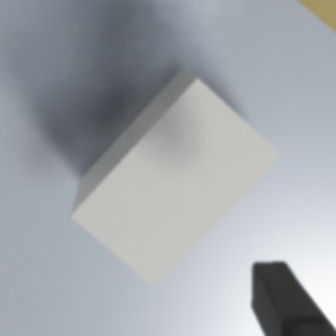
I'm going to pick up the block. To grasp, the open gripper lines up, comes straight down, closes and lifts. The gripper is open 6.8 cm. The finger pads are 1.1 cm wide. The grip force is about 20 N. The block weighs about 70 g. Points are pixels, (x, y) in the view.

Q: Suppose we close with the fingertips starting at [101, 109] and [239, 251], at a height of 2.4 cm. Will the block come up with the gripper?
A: Yes.
